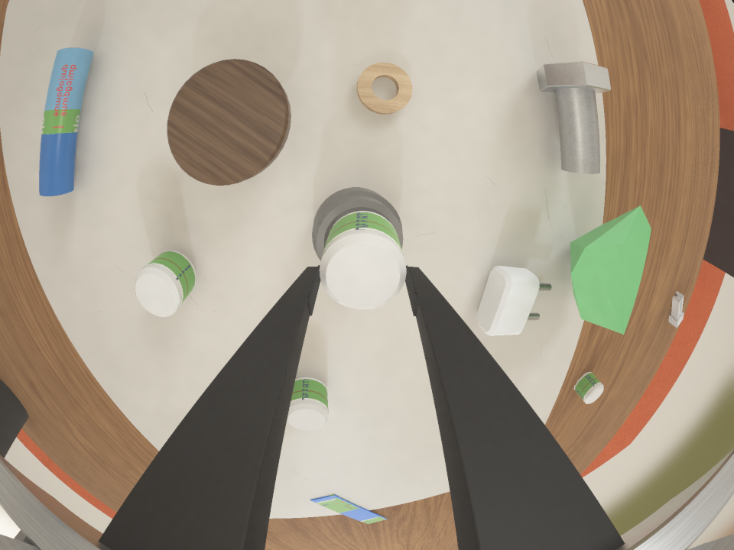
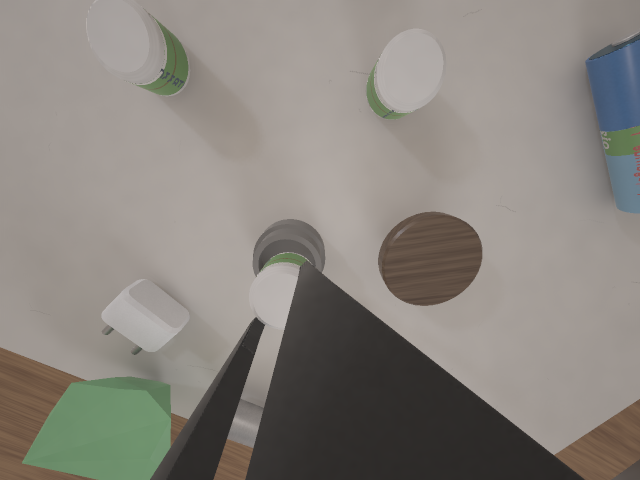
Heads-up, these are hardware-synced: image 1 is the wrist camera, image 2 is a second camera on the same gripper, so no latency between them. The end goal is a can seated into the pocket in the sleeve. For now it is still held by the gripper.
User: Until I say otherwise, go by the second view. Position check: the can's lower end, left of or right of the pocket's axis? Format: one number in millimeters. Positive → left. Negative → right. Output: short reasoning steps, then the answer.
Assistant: Leading end at (289, 277), pocket at (287, 266)
Gap along the axis ≈ 7.7 mm
Pushed straight in, it lands at (291, 269)
Its miss has a component of 5.1 px right
Scale that way ≈ 2.16 px/mm
Offset = 5.1 / 2.16 = 2.4 mm
=> -2.4
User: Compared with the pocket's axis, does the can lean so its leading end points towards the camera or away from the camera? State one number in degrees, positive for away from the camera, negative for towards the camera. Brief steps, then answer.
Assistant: Leading end at (289, 277)
20 mm back along its center line: (283, 296)
If it were straight, that would be at (282, 304)
The difference has a component of 7.1 px towards the camera
At about 2.43 px/mm, that's 7.1 / 2.43 = 2.9 mm
Its tail end leans asin(2.9 / 20) = 8° that way, so its leading end points away from the camera
=> 8
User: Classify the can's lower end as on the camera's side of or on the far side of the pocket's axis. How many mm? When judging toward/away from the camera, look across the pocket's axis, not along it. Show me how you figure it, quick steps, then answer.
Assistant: The second view: leading end at (289, 277), pocket at (287, 266)
The first view: leading end at (362, 242), pocket at (360, 242)
Let g be the gap along the axis, d the offset away from the second view's camera, and s the offset to the right in the second view
s ≈ 2.4 mm
In the second view it looks 4.3 mm out along the axis: 0.44 g + 0.9 d - 0.02 s = 4.3
In the first view it looks 0.8 mm across the axis (right is positive): 0.99 d - 0.11 s = 0.8
Solving: g = 7.7 mm, d = 1.1 mm
=> 1.1 mm to the far side
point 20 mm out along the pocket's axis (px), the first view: (368, 263)
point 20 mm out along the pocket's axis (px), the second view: (280, 288)
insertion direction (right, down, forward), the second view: [0.01, -0.34, 0.94]
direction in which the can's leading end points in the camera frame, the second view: [-0.02, -0.20, 0.98]
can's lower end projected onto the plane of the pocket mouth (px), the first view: (360, 236)
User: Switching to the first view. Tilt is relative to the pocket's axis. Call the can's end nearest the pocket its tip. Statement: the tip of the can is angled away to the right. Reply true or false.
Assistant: true
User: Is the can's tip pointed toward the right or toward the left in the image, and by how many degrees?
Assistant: Toward the right, 8°
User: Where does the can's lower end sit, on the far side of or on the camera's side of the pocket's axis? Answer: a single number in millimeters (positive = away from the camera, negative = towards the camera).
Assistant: -2.5
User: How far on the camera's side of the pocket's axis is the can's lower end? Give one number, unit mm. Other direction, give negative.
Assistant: 2.5
